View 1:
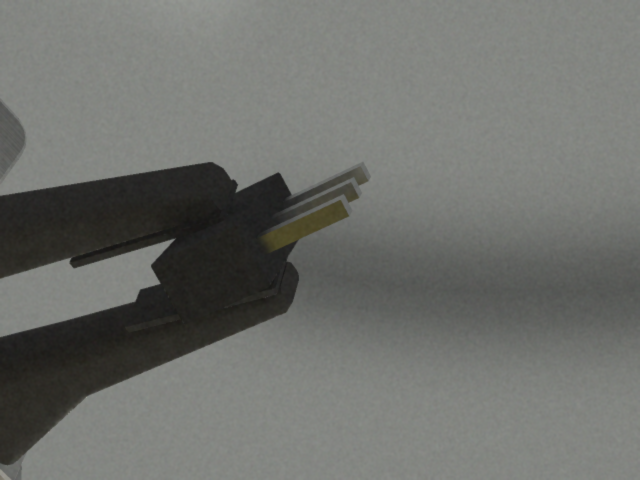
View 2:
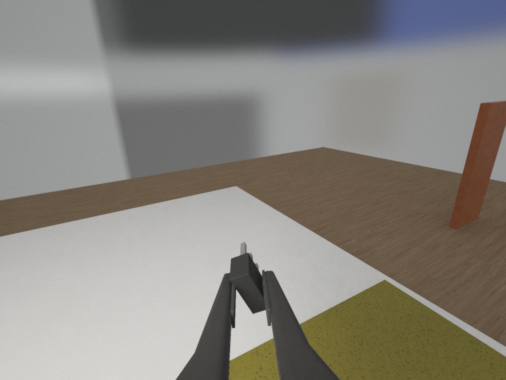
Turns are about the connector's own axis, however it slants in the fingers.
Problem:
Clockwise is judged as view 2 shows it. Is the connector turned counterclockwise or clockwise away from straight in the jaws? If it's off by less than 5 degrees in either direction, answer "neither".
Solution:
counterclockwise

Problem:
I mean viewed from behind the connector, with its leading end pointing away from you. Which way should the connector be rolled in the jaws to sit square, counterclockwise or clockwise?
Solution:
clockwise
